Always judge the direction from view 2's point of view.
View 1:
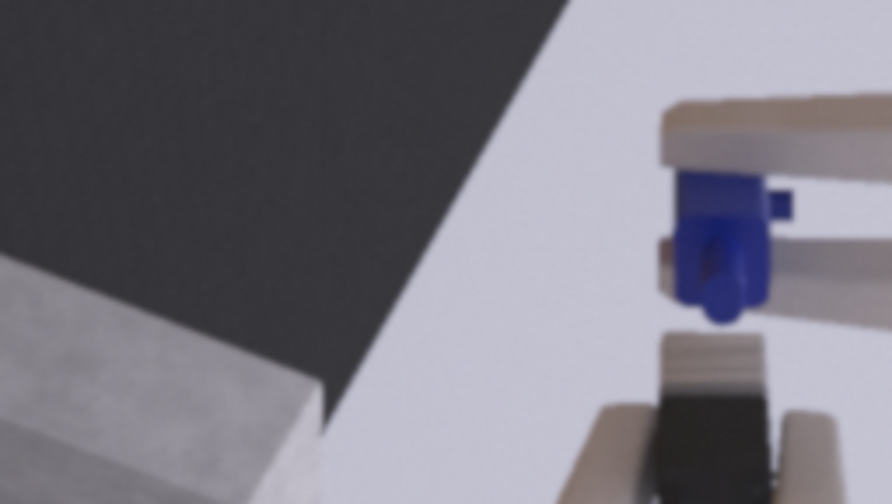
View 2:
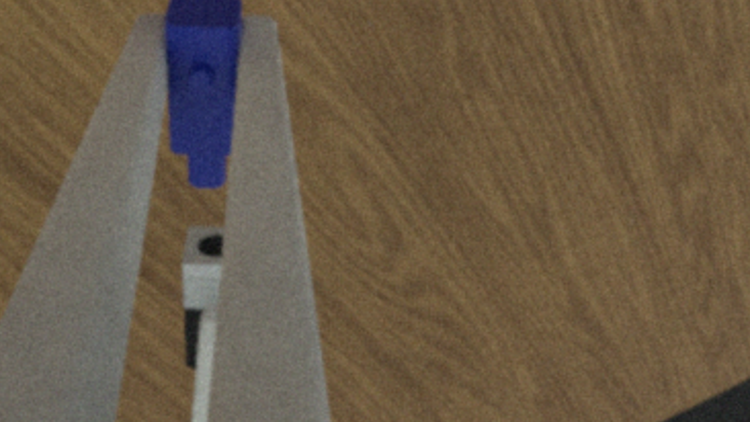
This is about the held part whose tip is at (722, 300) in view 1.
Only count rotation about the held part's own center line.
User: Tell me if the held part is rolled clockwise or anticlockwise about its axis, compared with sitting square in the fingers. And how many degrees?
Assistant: 2 degrees clockwise
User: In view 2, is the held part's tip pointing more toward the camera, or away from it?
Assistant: Away
